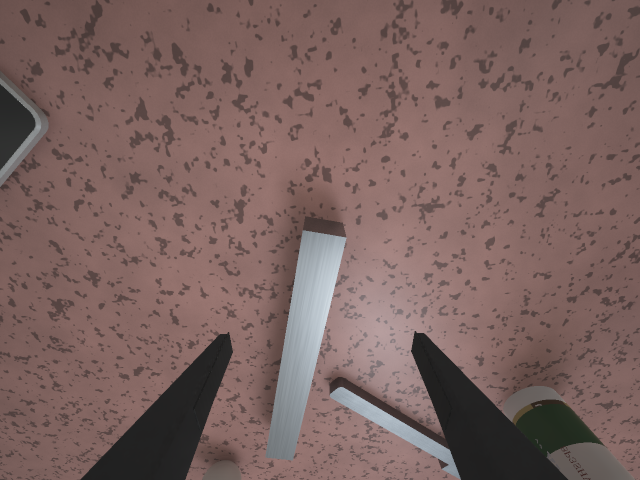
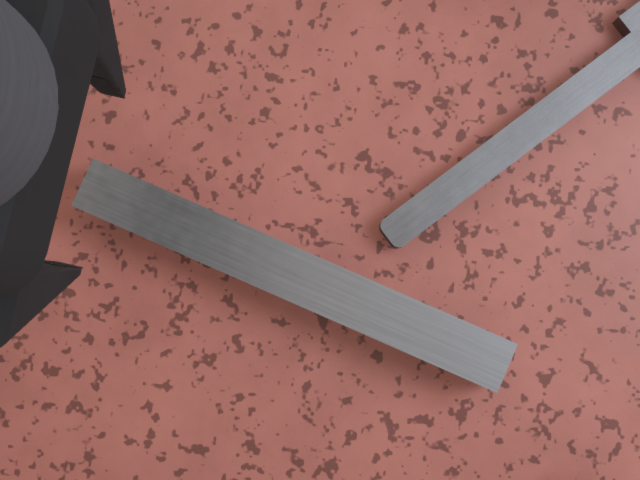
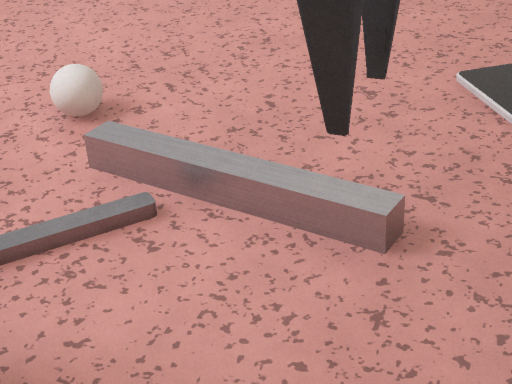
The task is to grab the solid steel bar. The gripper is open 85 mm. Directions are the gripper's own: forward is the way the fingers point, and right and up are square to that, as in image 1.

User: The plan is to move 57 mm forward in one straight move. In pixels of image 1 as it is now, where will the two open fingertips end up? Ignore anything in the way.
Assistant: (258, 277) and (384, 276)

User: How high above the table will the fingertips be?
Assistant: 42 mm

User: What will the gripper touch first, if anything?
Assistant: Nothing

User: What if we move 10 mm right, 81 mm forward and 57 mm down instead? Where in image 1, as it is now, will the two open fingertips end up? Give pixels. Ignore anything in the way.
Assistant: (283, 320) and (383, 319)

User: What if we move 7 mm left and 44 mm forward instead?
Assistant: (243, 288) and (378, 287)
